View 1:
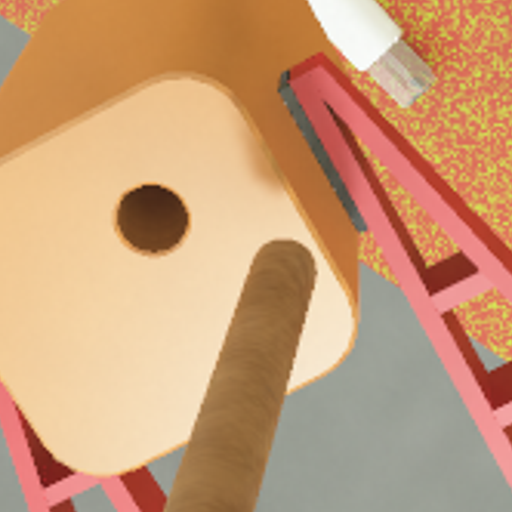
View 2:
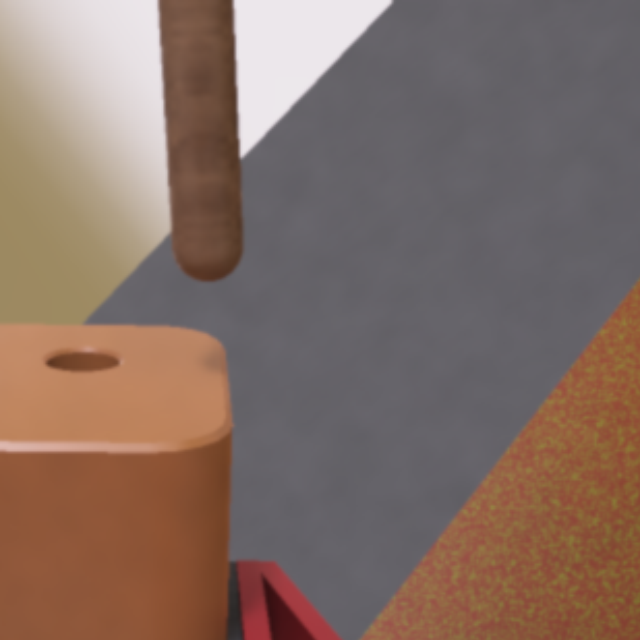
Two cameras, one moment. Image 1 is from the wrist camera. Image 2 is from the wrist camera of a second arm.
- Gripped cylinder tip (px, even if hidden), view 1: (287, 260)
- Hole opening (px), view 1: (152, 219)
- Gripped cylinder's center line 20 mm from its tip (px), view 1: (258, 353)
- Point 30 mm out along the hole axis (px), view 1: (113, 351)
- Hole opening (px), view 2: (83, 359)
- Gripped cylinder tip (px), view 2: (209, 280)
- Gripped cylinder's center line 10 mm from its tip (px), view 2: (203, 147)
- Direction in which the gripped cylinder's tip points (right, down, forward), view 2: [0.05, 0.92, 0.38]
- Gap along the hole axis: 8 mm
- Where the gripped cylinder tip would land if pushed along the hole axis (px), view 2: (207, 384)
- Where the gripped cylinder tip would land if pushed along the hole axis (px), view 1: (290, 227)

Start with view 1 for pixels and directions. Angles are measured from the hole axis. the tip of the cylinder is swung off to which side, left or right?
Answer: right

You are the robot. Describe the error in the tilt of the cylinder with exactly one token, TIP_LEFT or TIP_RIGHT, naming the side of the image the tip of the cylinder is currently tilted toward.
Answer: TIP_RIGHT

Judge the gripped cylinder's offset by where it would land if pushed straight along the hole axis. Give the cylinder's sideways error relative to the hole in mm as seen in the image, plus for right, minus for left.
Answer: +12 mm

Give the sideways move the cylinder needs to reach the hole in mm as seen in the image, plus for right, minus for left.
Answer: -12 mm

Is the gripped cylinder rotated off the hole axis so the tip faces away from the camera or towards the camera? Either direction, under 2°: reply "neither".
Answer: neither

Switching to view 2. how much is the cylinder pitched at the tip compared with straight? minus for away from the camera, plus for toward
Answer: +2°

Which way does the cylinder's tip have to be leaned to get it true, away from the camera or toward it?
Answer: Away
